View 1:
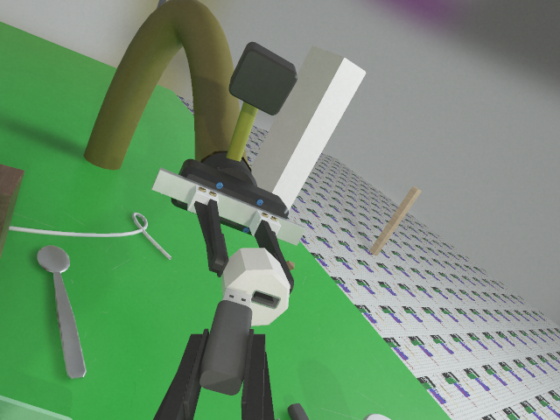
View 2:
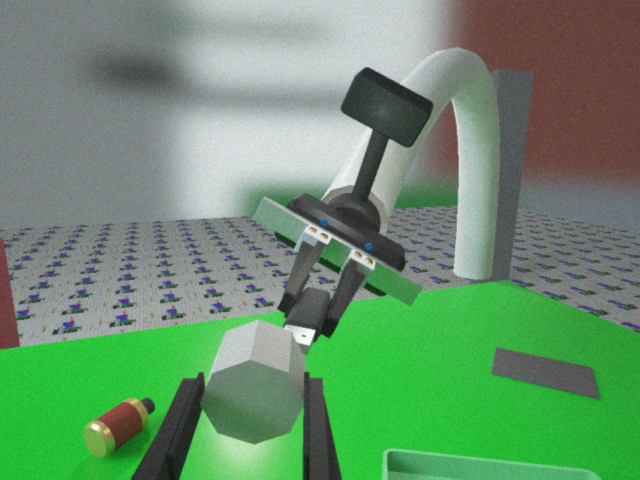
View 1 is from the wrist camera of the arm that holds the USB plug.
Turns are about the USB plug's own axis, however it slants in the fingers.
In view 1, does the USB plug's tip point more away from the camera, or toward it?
away
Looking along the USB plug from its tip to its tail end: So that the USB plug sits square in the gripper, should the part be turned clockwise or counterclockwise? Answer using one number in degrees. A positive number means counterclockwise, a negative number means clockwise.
-19
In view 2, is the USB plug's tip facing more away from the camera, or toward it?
toward
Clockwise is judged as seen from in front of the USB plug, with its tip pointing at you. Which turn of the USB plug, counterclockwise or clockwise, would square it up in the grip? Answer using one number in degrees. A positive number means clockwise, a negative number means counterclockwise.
19
